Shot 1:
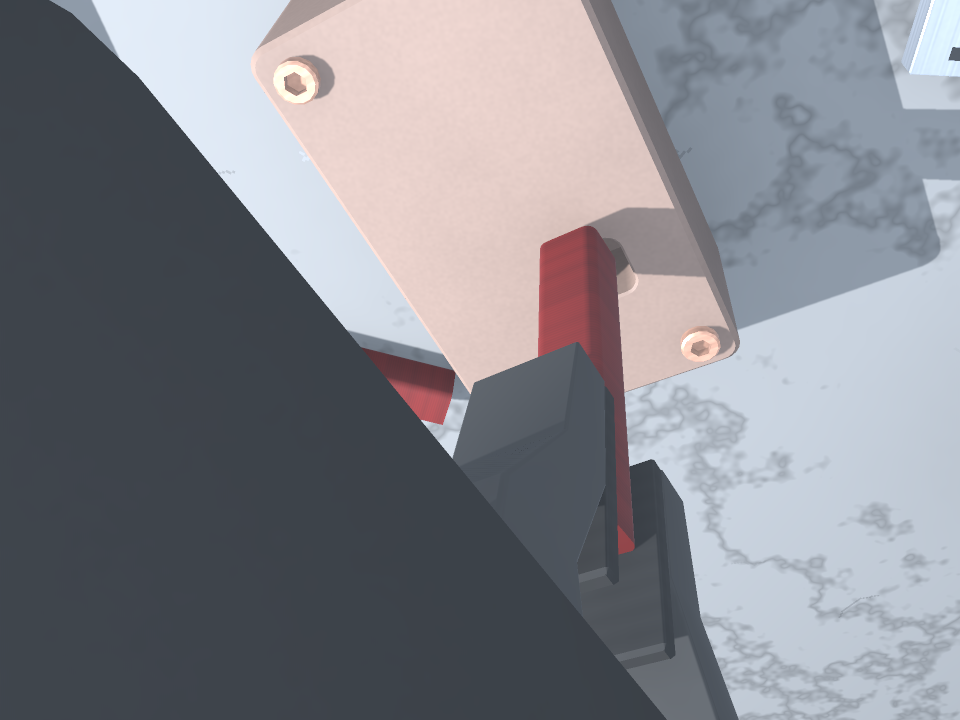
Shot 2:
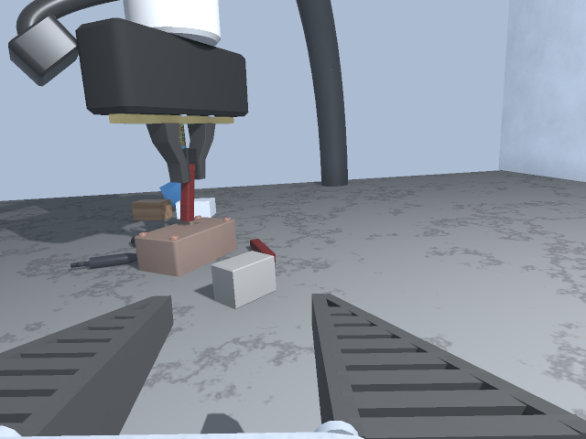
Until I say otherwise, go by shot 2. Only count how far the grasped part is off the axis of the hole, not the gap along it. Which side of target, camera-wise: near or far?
Near.
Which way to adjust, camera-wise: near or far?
Far.
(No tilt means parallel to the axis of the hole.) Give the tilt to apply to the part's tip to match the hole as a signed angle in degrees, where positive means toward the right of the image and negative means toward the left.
+6.9°
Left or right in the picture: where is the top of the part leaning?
Right
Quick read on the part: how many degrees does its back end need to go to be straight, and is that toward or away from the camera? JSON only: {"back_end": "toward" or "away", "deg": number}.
{"back_end": "toward", "deg": 3.2}
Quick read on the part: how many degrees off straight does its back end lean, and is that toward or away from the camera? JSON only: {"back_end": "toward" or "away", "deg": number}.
{"back_end": "away", "deg": 3.2}
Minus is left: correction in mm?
4.1 mm
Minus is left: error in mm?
-4.1 mm
